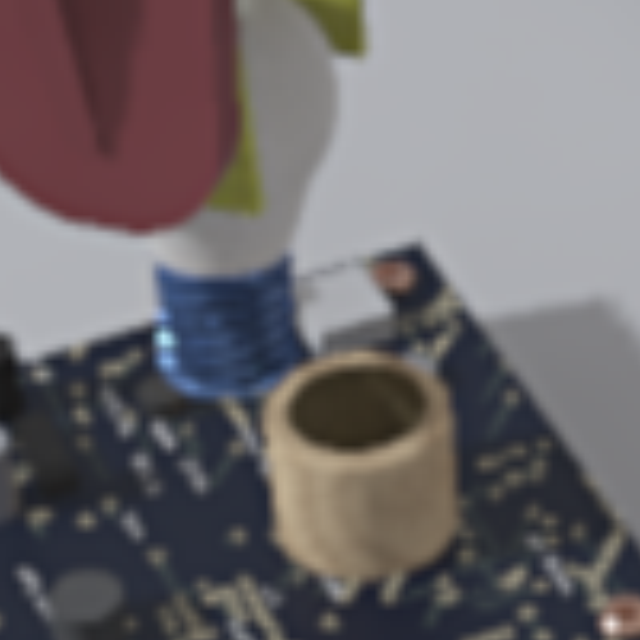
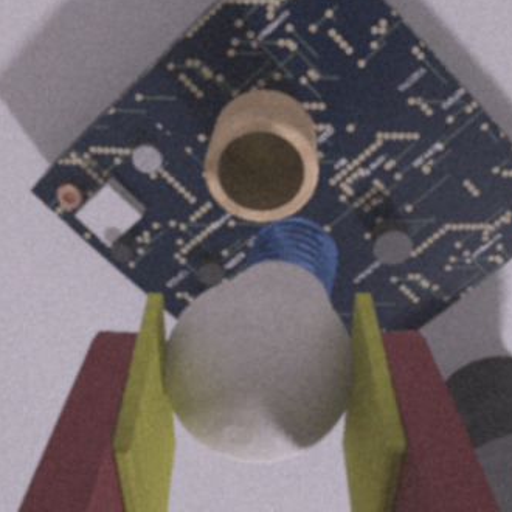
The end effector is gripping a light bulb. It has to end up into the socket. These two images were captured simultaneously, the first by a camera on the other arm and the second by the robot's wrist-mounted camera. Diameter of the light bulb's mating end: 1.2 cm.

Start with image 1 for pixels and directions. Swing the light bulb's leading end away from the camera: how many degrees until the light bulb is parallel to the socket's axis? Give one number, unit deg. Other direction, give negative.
8
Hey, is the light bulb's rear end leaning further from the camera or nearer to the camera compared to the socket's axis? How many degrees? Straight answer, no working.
8 deg further
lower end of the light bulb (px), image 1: (229, 365)
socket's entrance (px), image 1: (356, 407)
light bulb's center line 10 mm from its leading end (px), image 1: (223, 263)
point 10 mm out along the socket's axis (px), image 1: (347, 317)
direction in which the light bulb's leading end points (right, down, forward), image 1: [0.02, 0.84, 0.54]
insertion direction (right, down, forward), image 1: [0.06, 0.75, 0.66]
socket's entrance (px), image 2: (260, 172)
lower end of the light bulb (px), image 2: (295, 251)
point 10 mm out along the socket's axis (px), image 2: (257, 204)
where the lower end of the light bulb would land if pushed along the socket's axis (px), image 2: (296, 229)
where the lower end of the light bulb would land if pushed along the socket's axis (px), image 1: (237, 424)
